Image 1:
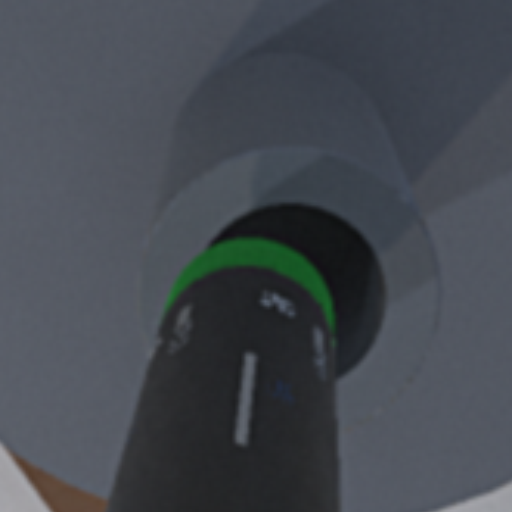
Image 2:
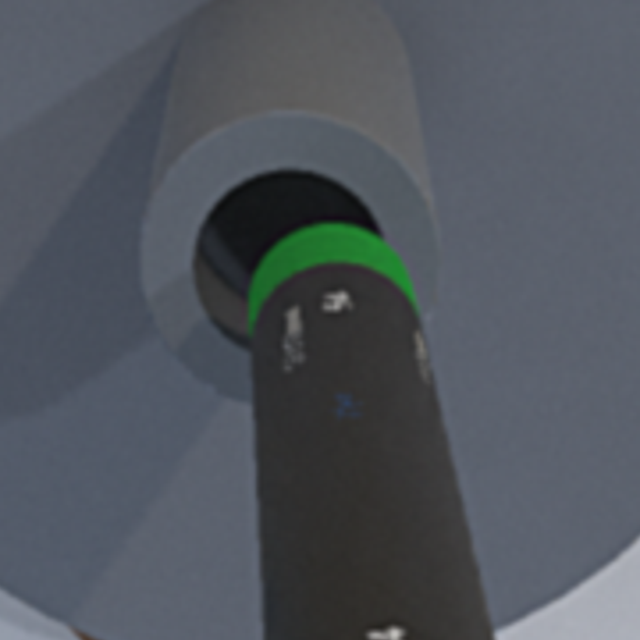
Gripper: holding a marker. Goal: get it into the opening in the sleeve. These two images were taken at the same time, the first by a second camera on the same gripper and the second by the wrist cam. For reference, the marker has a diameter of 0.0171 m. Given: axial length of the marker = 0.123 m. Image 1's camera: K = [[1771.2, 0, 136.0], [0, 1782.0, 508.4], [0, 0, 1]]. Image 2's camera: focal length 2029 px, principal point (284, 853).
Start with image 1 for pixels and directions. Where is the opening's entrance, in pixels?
(288, 300)
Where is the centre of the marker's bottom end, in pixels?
(249, 319)
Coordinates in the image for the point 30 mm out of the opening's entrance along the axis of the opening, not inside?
(295, 387)
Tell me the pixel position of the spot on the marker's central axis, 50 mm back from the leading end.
(227, 495)
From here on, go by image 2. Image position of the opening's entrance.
(290, 267)
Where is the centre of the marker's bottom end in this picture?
(330, 303)
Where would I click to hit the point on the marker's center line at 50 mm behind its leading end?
(359, 513)
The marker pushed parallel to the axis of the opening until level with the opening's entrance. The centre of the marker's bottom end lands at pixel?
(329, 271)
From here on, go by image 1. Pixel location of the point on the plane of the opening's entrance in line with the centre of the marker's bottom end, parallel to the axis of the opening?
(248, 294)
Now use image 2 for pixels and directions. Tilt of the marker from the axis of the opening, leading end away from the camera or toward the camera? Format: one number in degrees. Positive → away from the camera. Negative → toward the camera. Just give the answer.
0
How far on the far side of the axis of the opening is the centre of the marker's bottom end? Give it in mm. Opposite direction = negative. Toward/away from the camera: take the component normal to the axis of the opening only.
+1
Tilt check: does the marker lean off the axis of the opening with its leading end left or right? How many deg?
Left, 2°
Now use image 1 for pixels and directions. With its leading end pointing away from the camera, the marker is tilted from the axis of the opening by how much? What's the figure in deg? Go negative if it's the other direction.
+1
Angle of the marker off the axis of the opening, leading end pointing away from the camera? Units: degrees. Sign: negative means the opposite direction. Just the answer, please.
+1
